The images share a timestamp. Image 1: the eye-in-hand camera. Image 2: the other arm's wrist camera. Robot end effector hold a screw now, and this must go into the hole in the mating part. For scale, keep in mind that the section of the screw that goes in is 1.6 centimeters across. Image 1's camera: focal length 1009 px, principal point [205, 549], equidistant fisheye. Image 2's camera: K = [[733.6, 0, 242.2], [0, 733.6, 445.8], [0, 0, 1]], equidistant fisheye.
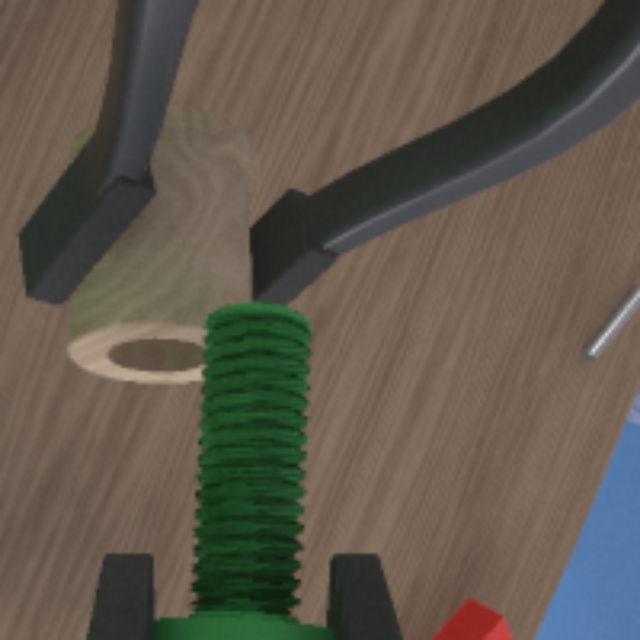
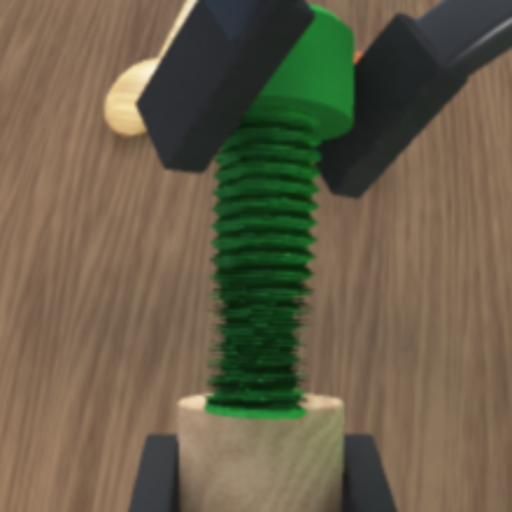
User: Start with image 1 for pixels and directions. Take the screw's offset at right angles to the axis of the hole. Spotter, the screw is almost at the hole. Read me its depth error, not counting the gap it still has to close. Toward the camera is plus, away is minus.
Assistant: +17.3 mm
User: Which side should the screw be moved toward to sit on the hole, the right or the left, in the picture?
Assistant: left
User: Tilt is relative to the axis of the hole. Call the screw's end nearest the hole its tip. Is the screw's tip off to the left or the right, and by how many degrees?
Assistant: The right, 3°
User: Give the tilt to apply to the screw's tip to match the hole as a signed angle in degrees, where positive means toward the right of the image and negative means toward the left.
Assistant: -3°
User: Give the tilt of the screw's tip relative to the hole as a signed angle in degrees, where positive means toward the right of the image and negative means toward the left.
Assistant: +3°
